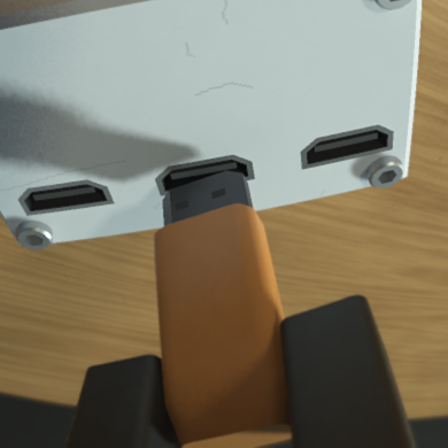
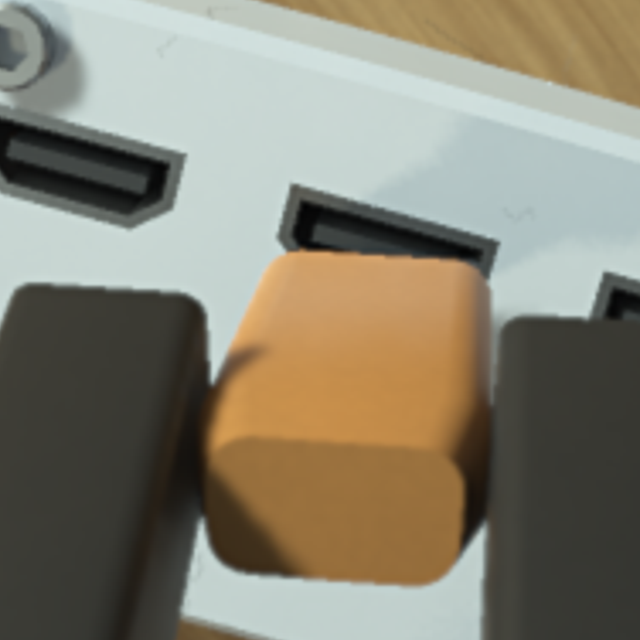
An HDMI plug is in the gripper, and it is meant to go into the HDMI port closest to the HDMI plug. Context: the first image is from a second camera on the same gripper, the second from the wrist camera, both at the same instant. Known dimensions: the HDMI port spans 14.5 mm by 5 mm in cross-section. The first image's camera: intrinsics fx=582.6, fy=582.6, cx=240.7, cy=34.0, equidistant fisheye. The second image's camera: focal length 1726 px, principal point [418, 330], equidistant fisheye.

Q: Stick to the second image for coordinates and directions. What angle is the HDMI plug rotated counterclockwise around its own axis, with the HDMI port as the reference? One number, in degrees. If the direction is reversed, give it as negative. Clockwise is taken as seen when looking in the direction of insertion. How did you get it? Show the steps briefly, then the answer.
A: Across its tip, its midline runs from [289, 277] to [476, 289]
Matched to the HDMI port, that would run from [292, 258] to [473, 308]
So it's rolled about 12° counterclockwise
Final answer: 12

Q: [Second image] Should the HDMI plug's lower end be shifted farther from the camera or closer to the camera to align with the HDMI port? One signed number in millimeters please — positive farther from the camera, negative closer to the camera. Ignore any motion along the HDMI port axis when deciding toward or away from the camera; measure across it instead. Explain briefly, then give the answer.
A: The second image: tip at [382, 283], HDMI port at [383, 254]
The first image: tip at [202, 187], HDMI port at [204, 174]
Let g be the gap along the axis, d the offset away from the second image's camera, and s the offset to the right in the second image
s ≈ 0.4 mm
In the second image it looks 2.1 mm out along the axis: 0.27 g + 0.96 d - 0.01 s = 2.1
In the first image it looks 2.1 mm out along the axis: 0.74 g - 0.67 d + 0.09 s = 2.1
Solving: g = 3.8 mm, d = 1.1 mm
Final answer: -1.1

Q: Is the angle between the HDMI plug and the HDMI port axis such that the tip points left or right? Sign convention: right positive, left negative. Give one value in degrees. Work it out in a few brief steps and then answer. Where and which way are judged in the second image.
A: Tip at [382, 283]
30 mm back along its center line: [351, 428]
If it were straight, that would be at [351, 428]
The difference has a component of 0.0 px right
At about 17.28 px/mm, that's 0.0 / 17.28 = 0.0 mm
Its rear end leans asin(0.0 / 30) = 0° that way
Final answer: 0

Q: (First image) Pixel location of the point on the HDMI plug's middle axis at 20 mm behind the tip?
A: [217, 292]

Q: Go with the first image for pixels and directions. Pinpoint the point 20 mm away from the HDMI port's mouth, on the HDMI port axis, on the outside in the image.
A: [218, 273]

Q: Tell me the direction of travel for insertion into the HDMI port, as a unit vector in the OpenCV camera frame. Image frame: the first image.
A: [-0.15, -0.55, 0.82]

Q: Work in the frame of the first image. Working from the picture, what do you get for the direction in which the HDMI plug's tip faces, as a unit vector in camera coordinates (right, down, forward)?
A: [-0.15, -0.55, 0.82]

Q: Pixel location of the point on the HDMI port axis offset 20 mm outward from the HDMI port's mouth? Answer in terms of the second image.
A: [365, 335]

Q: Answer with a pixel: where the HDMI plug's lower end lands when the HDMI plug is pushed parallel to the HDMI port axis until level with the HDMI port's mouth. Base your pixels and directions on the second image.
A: [385, 269]

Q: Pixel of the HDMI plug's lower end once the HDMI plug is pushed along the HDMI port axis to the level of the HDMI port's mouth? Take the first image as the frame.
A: [200, 170]

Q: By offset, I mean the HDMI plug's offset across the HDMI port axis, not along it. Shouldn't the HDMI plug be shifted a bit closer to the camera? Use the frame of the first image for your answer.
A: No
